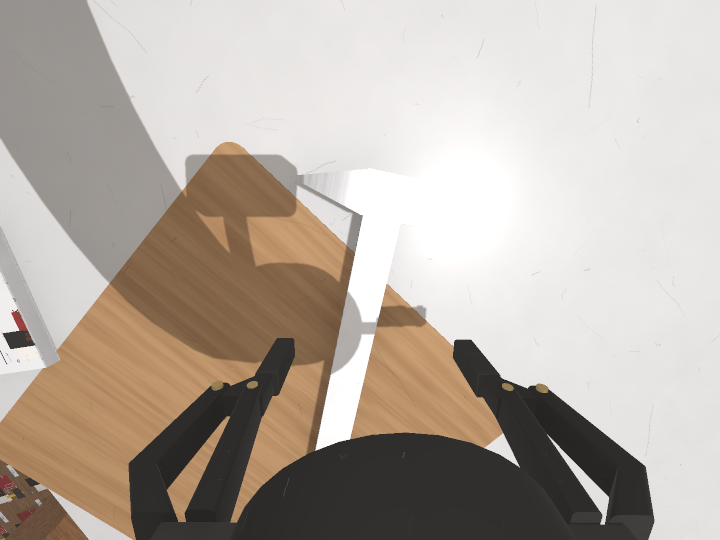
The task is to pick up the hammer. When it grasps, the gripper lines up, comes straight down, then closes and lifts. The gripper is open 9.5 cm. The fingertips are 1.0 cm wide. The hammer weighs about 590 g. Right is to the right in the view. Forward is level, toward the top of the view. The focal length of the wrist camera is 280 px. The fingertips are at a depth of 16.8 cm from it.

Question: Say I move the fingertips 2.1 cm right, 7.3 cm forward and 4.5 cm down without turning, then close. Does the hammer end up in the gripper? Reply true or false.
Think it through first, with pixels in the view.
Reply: Open fingertips: (333, 220) and (469, 221)
Their height above the table: 0.8 cm
Way in: clear.
The fingers overlap it by 2.0 cm from their tips.
Width at the pads: 6.4 cm
Once gripped, the pads press on it about 10° from head-on.
Weight: about 590 g
Center of mass: (384, 224), 1.3 cm horizontally from the middle of where it's gripped
The pads can hold that.
Answer: true

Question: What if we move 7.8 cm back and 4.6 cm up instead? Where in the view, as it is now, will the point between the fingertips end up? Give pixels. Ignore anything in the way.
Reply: (377, 533)

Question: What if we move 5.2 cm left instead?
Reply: (287, 348)

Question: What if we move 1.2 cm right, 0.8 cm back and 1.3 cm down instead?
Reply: (391, 348)

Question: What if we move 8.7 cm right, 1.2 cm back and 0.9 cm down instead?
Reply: (509, 357)

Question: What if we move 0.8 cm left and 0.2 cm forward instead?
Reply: (361, 344)

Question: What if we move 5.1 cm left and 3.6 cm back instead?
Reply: (293, 400)

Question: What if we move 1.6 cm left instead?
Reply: (347, 348)

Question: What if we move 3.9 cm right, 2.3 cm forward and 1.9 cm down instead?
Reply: (433, 300)
